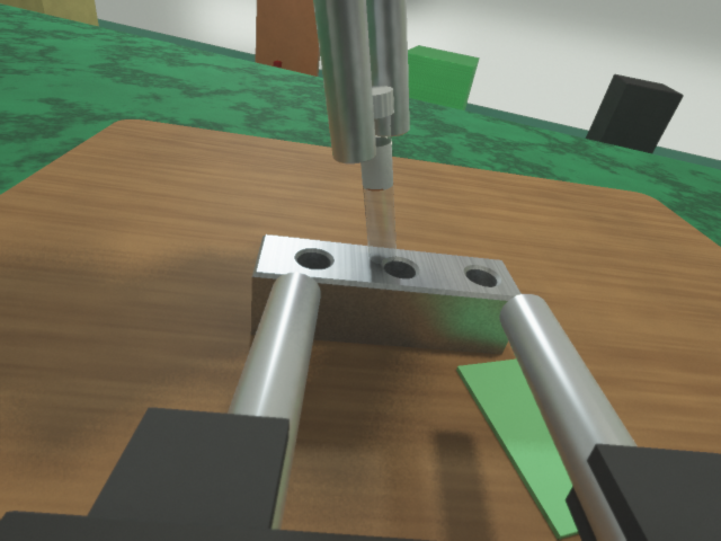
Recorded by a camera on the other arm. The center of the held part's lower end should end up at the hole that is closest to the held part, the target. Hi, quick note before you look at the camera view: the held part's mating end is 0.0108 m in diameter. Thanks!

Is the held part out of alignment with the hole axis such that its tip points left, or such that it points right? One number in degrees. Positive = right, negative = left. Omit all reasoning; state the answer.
14

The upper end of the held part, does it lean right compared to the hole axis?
no

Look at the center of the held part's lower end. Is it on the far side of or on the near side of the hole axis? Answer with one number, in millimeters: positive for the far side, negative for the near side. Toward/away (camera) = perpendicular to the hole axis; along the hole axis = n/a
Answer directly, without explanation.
2.1

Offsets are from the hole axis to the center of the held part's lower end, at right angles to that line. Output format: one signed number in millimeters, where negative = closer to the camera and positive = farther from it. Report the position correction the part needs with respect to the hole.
-2.1
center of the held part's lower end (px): (383, 257)
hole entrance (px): (400, 267)
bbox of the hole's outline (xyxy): [384, 258, 416, 276]
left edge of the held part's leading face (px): (370, 257)
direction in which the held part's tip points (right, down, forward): [0.09, 0.83, 0.55]
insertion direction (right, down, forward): [-0.15, 0.82, 0.55]
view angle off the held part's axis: 58°
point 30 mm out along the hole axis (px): (418, 196)
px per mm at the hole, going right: 2.6
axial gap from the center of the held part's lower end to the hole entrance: 1.3 mm
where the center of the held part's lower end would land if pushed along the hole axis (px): (382, 260)
